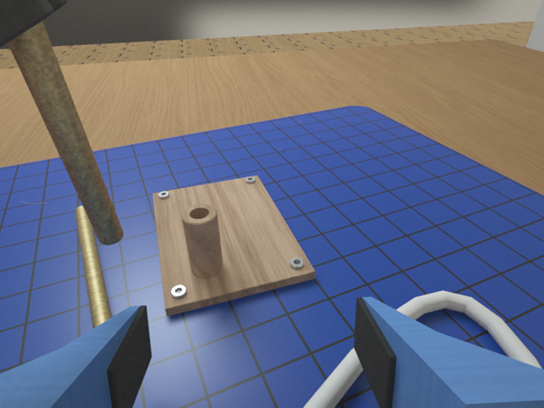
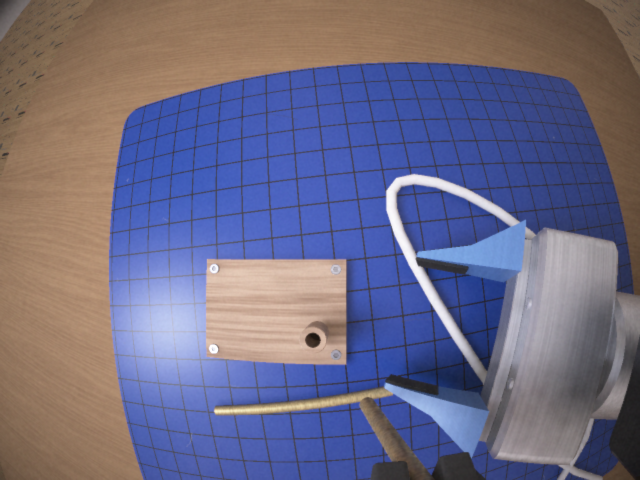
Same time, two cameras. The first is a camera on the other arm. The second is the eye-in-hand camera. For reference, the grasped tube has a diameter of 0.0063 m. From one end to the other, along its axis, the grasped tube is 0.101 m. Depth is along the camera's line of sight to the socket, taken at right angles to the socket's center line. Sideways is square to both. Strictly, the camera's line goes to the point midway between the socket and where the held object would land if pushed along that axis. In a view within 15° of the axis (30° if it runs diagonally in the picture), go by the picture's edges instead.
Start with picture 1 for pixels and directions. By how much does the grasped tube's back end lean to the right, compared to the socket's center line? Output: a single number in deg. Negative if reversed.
-2
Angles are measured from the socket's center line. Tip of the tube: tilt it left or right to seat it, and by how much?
Left by 2°
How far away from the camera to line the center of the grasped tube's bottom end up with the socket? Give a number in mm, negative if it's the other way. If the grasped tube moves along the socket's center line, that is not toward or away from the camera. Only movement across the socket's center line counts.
+21.6
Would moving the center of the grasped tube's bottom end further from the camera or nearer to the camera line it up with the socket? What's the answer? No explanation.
Further
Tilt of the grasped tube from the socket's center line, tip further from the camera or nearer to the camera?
Further
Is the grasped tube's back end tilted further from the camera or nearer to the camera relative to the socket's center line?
Nearer
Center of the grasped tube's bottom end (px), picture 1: (111,236)
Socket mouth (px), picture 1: (199,213)
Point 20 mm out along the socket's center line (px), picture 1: (191,162)
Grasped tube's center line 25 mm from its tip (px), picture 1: (78,158)
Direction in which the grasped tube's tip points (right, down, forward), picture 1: [-0.01, 0.74, 0.67]
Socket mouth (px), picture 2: (312,340)
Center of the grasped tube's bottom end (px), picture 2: (367,404)
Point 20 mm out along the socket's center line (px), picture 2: (308,348)
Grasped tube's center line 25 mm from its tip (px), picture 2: (384,430)
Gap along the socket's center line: 13.9 mm
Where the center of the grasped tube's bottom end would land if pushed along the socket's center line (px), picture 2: (364,393)
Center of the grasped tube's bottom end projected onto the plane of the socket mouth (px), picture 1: (123,274)
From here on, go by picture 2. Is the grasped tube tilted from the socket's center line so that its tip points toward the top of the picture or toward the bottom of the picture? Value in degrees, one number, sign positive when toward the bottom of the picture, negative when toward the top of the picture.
-1
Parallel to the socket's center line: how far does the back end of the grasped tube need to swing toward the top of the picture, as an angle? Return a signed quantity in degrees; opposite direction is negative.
+1
